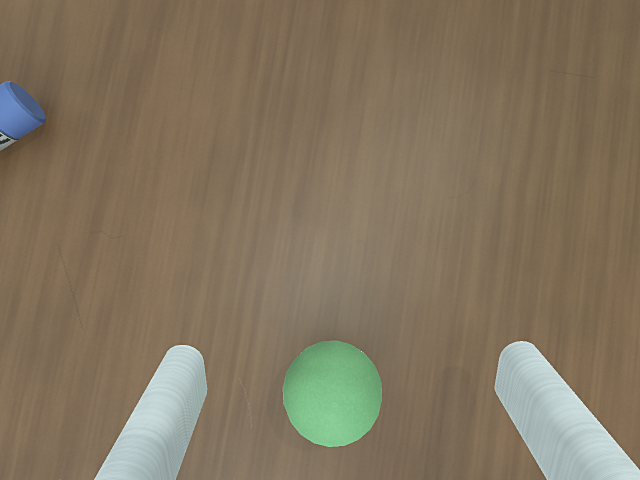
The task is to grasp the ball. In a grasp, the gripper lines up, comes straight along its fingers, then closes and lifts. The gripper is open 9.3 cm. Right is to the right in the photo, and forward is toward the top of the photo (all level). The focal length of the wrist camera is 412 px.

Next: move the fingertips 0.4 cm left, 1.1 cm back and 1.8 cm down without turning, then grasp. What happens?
It's held firmly, and lifts cleanly.

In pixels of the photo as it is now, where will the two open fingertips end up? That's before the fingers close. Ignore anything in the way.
(207, 392) and (463, 389)

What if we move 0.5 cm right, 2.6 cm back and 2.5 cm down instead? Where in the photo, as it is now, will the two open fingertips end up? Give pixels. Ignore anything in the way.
(235, 427) and (482, 424)
